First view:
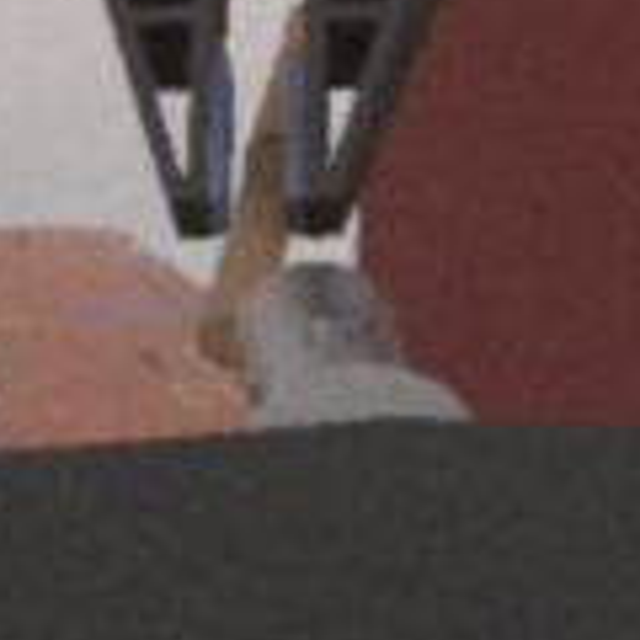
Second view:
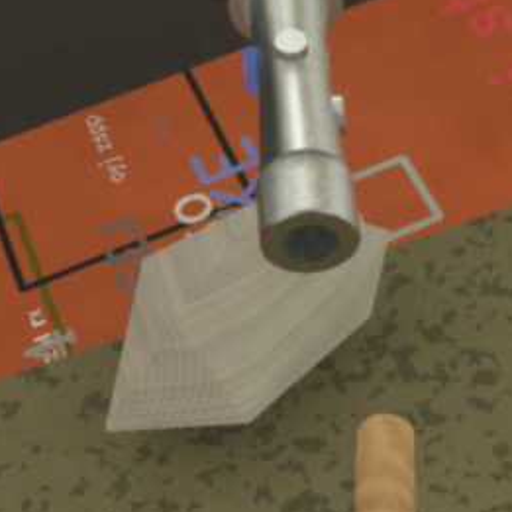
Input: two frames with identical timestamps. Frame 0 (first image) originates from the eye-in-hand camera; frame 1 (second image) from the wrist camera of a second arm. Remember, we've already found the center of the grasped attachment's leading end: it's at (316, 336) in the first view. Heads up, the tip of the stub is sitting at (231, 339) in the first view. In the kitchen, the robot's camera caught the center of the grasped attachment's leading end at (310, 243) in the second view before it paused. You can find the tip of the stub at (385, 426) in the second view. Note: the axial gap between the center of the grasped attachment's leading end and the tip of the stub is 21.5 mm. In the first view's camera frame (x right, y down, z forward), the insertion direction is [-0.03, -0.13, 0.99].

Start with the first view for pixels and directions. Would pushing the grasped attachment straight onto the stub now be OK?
No. Swing the grasped attachment's back end 4.5° left and 8.8° farther from the camera, pivoting on its leading end. Shift the grasped attachment 7 mm left and 10 mm farther from the camera. Then push it straight on.
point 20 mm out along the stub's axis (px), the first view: (208, 426)
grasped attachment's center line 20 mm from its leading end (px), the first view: (334, 401)
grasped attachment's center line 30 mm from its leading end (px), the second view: (292, 66)
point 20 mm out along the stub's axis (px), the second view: (385, 299)
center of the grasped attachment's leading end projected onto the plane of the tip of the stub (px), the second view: (303, 381)
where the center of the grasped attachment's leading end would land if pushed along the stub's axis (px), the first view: (328, 251)
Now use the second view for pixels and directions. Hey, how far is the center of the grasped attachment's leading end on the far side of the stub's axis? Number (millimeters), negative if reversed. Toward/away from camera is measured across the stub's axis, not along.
-8
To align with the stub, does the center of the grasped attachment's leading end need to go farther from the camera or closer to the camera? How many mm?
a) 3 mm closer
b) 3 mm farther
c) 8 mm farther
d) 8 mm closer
c
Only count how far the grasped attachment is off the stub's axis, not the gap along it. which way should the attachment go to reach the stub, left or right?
right
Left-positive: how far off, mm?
9 mm
